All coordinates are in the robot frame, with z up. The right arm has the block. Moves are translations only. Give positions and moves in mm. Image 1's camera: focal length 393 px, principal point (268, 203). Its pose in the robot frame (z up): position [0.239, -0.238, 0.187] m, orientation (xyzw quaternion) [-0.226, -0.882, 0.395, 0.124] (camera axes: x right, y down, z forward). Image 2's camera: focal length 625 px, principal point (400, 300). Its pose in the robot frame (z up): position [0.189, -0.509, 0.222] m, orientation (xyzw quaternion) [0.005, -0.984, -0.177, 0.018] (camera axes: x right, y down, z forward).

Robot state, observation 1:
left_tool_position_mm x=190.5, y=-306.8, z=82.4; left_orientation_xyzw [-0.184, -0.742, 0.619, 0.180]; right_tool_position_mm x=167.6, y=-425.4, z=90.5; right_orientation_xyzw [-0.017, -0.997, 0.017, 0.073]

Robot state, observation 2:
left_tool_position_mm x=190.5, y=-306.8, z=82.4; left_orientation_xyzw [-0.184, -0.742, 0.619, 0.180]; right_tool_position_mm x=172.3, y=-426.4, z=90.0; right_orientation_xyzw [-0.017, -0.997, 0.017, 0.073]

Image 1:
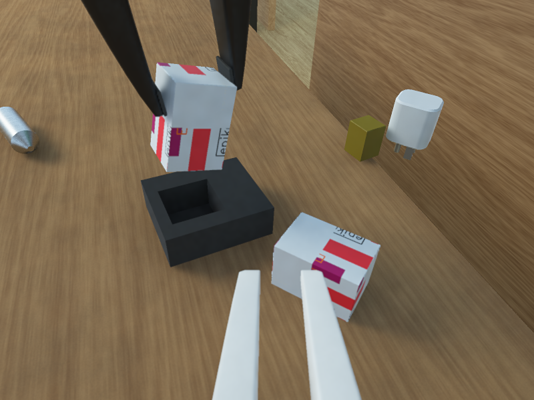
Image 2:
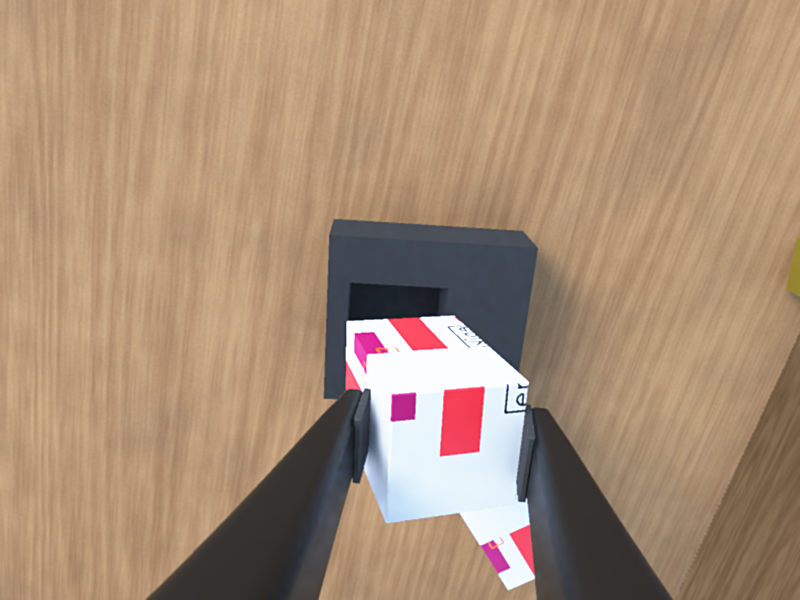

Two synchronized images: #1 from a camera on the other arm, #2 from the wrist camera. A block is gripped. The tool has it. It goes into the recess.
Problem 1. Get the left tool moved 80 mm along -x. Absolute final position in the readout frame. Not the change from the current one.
x=110.5, y=-306.8, z=82.4
